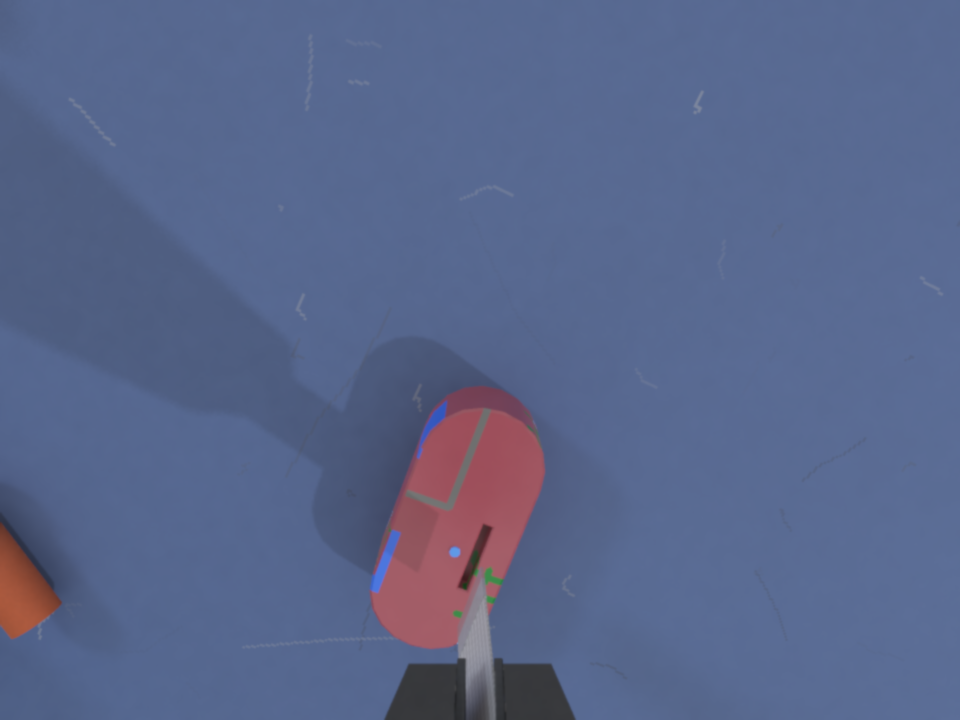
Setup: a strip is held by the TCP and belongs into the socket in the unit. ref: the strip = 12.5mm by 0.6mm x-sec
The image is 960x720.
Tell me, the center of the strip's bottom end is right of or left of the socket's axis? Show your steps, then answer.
Tip at (470, 597), socket at (475, 558)
Gap along the axis ≈ 9.9 mm
Pushed straight in, it lands at (470, 571)
Its miss has a component of 4.2 px left
Scale that way ≈ 5.25 px/mm
Offset = 4.2 / 5.25 = 0.8 mm
Final answer: left
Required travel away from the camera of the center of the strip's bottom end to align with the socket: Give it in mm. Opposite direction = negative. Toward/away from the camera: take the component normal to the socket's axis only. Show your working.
Tip at (470, 597), socket at (475, 558)
Gap along the axis ≈ 9.9 mm
Pushed straight in, it lands at (470, 571)
Its miss has a component of 13.1 px farther from the camera
Scale that way ≈ 4.85 px/mm
Offset = 13.1 / 4.85 = 2.7 mm
Final answer: -2.7
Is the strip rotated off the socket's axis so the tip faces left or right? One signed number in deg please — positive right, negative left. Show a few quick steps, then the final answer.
Tip at (470, 597)
30 mm back along its center line: (478, 706)
If it were straight, that would be at (468, 703)
The difference has a component of 9.4 px right
At about 7.04 px/mm, that's 9.4 / 7.04 = 1.3 mm
Its back end leans asin(1.3 / 30) = 2° that way, so its tip points left
Final answer: -2
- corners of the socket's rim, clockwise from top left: (483, 524), (492, 528), (467, 591), (457, 588)
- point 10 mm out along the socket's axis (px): (474, 583)
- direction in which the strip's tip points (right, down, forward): [-0.05, -0.23, 0.97]
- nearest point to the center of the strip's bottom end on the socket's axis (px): (474, 583)
